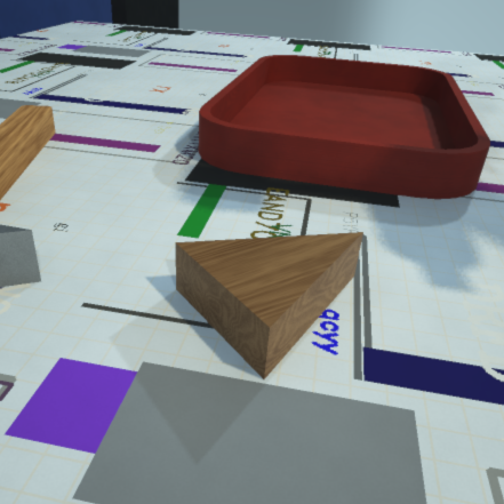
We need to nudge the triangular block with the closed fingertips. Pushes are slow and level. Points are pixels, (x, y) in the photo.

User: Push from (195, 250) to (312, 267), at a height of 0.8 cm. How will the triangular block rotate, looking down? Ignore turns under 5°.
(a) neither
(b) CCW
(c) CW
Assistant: c

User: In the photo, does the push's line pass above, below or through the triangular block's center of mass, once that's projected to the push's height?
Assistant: Above it

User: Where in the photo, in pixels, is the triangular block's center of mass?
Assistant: (269, 286)
